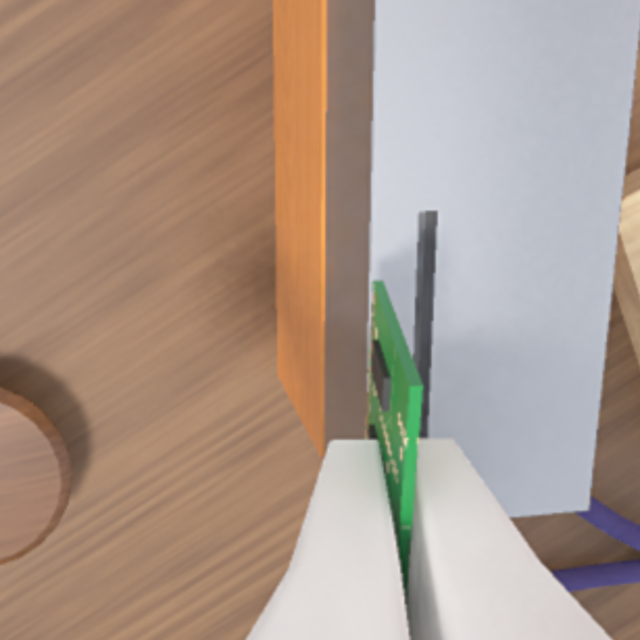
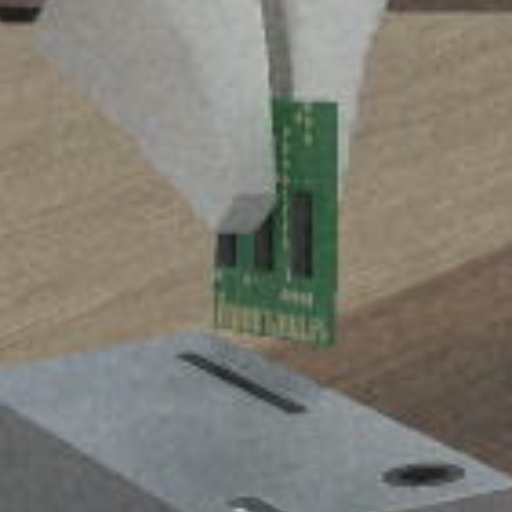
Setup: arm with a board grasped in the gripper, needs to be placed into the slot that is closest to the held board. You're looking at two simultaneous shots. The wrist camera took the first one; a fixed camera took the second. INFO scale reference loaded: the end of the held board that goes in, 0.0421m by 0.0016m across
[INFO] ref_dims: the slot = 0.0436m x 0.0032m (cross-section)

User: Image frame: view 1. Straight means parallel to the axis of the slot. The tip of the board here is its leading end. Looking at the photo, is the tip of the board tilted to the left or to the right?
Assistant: To the right.
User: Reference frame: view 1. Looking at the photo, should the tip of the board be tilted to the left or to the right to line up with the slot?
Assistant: To the left.
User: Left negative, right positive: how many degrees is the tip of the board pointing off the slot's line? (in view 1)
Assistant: 8°
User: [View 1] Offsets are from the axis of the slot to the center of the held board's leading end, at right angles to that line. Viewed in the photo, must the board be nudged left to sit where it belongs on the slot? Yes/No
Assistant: No
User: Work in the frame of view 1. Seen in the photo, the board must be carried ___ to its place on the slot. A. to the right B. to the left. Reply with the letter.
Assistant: A
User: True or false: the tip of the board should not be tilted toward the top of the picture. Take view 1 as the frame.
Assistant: True
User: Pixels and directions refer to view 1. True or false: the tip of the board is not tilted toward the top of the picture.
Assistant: False
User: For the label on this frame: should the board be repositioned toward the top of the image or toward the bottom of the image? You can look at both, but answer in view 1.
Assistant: Top
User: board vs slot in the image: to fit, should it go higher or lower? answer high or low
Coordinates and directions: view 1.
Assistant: high
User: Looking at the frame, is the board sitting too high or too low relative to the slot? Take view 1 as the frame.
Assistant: Too low
